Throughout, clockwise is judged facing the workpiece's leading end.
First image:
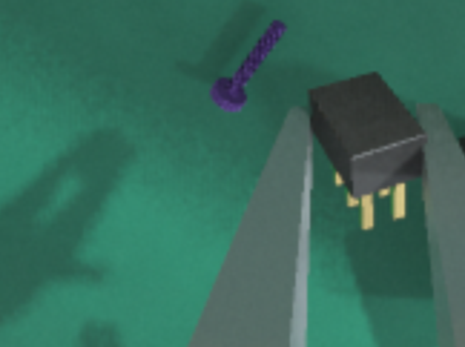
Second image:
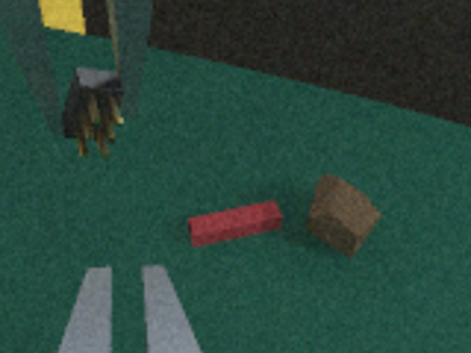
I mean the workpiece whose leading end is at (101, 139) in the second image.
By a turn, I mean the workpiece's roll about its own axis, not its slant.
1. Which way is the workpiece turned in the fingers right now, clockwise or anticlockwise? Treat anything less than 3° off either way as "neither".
clockwise
